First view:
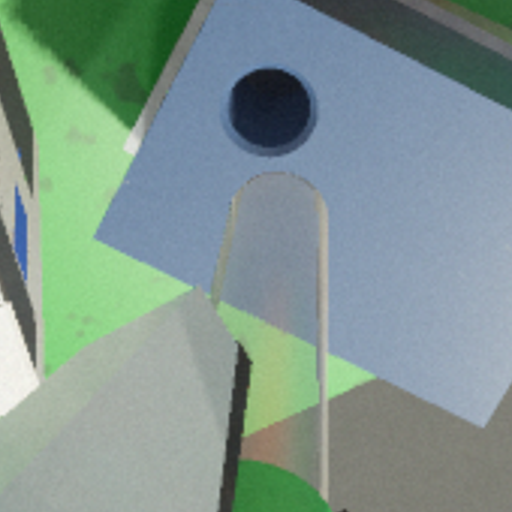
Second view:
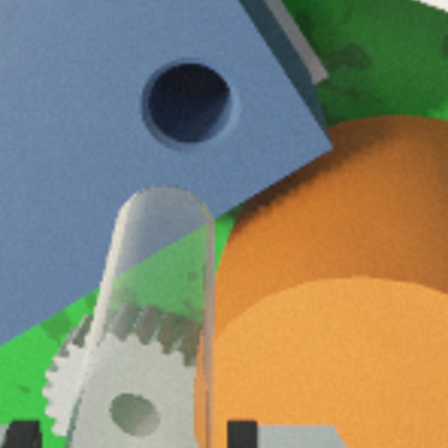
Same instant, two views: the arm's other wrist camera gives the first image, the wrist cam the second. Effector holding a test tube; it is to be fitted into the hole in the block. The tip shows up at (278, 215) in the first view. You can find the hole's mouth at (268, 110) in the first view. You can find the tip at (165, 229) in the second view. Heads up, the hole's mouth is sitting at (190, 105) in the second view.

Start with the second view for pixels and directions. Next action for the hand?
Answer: Shift the test tube 1.4 mm right and 2.9 mm toward the camera. Then guide it straight in.
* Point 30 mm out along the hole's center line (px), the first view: (254, 190)
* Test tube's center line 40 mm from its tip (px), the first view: (252, 434)
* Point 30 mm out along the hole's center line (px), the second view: (183, 183)
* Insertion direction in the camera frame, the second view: [0.00, -0.18, 0.98]
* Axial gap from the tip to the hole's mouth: 36.9 mm
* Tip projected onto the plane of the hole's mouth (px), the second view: (178, 123)
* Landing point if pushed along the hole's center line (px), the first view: (290, 111)
